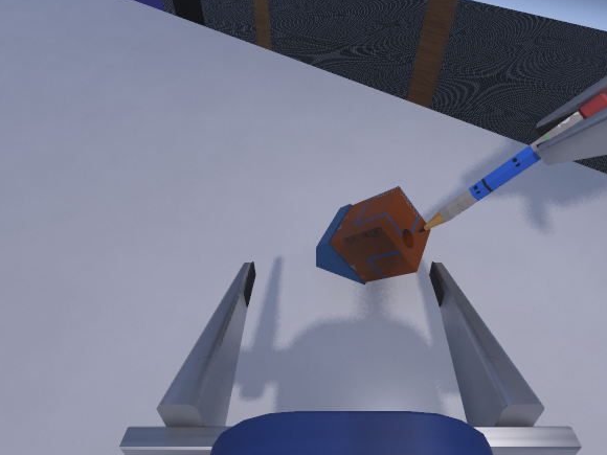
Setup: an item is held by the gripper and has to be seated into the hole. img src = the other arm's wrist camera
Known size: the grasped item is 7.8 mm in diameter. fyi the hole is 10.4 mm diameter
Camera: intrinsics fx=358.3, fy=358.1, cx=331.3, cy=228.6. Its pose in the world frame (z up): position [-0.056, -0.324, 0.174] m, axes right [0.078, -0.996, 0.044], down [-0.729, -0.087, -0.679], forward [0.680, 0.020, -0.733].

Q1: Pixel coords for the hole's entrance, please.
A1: (408, 238)
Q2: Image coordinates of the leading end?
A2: (419, 232)
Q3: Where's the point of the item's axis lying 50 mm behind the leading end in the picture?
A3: (507, 171)
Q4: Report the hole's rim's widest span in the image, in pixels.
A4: 20 px
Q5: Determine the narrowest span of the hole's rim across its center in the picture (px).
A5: 11 px
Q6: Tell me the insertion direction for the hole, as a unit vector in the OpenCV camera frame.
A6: [-0.68, 0.25, 0.69]
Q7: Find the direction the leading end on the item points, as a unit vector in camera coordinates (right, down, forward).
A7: [-0.58, 0.51, 0.63]
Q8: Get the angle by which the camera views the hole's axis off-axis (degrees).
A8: 57.7°
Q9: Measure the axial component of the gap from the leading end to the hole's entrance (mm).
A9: 7 mm
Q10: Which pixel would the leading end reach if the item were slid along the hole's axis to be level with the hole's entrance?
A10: (407, 235)
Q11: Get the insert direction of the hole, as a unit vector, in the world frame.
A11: [0.23, 0.67, -0.70]
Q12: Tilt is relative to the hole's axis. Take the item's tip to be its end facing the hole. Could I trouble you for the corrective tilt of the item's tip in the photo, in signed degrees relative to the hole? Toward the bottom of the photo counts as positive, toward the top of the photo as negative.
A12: -16.5°
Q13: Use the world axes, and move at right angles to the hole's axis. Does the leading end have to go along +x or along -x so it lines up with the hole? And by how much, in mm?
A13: -x, 1 mm
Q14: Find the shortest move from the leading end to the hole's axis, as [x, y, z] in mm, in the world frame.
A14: [-1.2, -0.5, -0.9]
